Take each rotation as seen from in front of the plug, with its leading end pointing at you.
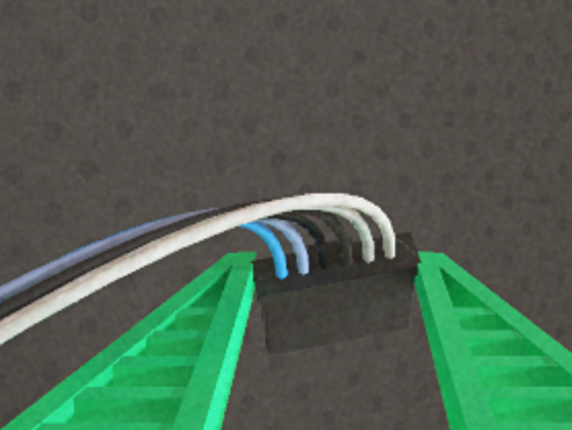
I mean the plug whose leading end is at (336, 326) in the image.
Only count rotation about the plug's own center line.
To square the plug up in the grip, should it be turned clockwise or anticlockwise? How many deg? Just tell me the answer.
13 deg anticlockwise
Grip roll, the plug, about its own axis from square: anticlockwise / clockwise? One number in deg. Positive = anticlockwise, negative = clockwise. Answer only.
-13
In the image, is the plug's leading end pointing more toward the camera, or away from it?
Away
